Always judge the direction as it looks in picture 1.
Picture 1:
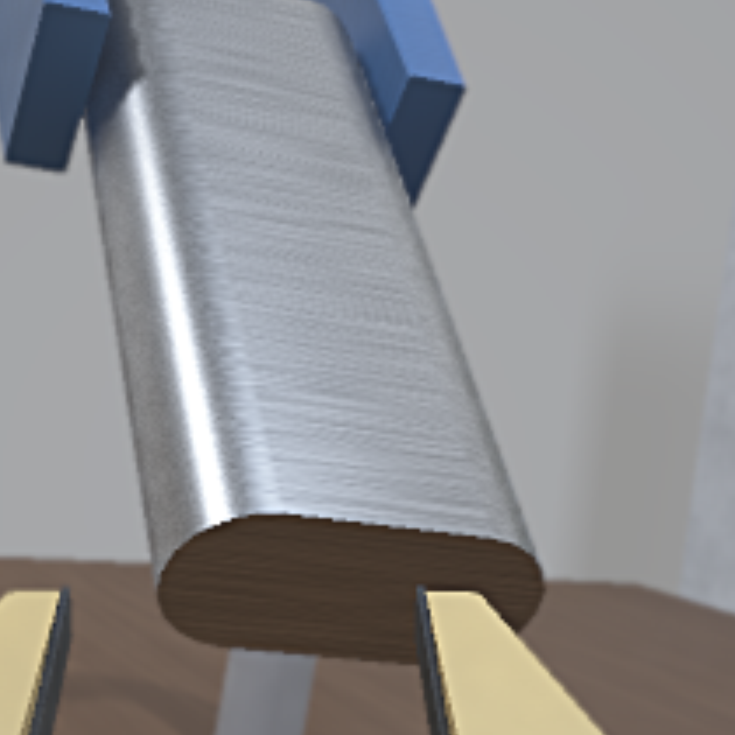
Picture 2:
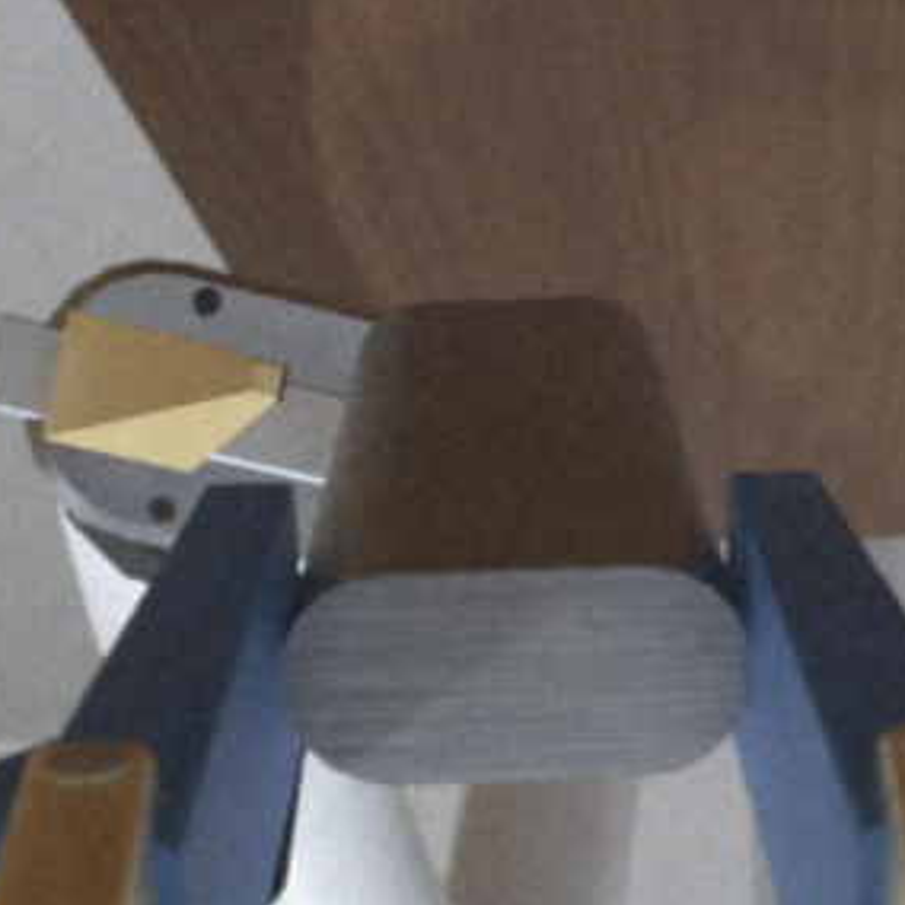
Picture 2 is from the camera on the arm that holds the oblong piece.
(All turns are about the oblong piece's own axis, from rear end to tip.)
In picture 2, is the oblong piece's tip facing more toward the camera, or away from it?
away
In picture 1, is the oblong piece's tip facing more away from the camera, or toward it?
toward
